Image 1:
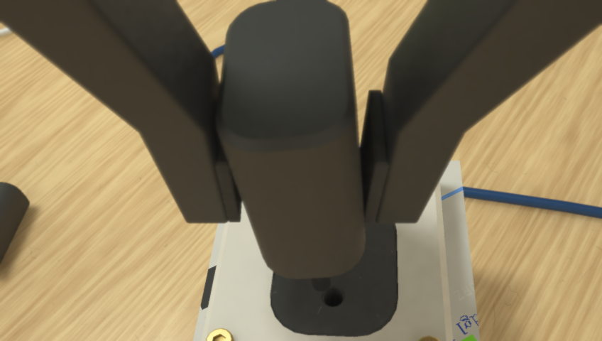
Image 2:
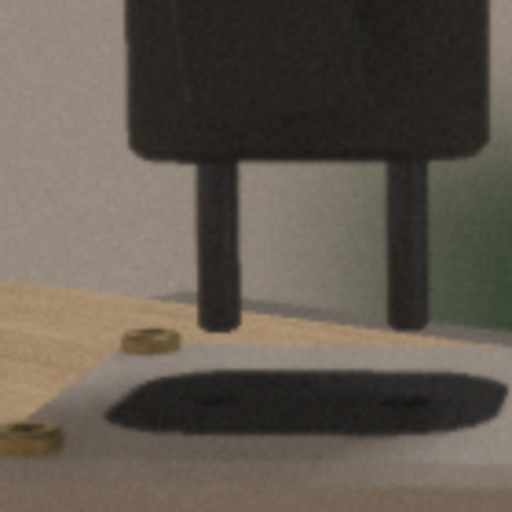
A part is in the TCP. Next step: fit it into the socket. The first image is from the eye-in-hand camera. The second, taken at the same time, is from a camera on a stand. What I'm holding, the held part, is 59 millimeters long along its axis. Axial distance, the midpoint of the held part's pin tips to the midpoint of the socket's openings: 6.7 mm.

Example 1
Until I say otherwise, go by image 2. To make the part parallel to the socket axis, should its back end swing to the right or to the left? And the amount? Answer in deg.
0°
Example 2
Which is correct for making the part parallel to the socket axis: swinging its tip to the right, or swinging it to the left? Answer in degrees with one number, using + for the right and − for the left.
0
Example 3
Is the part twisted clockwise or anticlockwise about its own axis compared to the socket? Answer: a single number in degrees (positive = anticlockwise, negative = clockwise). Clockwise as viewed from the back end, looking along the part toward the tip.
5
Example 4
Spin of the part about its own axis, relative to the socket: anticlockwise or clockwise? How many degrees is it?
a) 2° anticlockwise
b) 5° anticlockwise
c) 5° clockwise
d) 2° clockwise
b
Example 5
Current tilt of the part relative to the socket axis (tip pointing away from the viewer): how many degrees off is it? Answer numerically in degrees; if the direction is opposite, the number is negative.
0
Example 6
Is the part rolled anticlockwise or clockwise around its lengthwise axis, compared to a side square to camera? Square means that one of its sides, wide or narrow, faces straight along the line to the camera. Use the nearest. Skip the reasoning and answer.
clockwise
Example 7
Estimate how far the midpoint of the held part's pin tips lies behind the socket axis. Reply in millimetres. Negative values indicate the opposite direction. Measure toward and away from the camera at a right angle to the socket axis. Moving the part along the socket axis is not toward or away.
3.0
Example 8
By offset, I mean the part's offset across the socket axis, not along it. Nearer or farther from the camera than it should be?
farther
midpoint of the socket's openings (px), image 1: (335, 261)
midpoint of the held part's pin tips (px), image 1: (320, 248)
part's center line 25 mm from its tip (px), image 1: (308, 187)
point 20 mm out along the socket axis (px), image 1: (328, 217)
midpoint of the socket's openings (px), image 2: (310, 400)
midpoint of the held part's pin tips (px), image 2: (314, 328)
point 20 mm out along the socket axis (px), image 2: (308, 201)
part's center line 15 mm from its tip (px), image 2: (312, 181)
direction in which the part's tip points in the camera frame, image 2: [0.00, 1.00, 0.09]
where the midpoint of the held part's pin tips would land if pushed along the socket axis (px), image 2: (315, 394)
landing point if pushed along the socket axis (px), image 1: (322, 261)
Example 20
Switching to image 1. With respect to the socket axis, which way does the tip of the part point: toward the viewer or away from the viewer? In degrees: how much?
0°
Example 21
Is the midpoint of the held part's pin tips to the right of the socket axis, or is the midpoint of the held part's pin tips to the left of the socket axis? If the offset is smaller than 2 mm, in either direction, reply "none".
left
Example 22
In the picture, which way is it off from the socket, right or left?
left
